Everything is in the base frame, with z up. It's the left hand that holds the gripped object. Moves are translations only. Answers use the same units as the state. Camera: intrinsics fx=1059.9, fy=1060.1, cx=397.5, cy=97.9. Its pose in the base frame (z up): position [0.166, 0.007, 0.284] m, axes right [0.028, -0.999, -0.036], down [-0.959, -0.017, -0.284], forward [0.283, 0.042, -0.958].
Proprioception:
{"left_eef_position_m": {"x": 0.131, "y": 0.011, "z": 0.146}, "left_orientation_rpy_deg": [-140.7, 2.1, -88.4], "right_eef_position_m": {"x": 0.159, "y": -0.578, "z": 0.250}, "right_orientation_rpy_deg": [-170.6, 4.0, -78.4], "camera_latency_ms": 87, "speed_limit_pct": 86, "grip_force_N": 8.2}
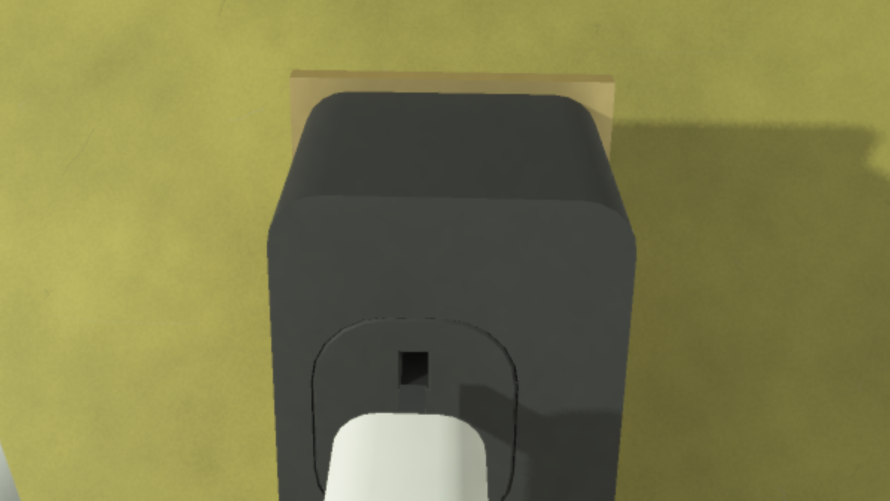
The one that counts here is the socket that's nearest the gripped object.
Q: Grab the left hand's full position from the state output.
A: {"x": 0.131, "y": 0.011, "z": 0.146}
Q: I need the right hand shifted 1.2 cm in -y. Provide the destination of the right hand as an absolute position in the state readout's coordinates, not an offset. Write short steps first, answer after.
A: Now at {"x": 0.159, "y": -0.578, "z": 0.250}
Move by {"x": 0.000, "y": -0.012, "z": 0.000}
x: 0.159 + 0.000 = 0.159
y: -0.578 - 0.012 = -0.590
z: 0.250 + 0.000 = 0.250
So: {"x": 0.159, "y": -0.590, "z": 0.250}
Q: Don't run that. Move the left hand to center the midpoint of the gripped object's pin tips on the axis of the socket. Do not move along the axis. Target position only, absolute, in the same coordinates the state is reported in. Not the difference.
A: {"x": 0.131, "y": 0.011, "z": 0.146}
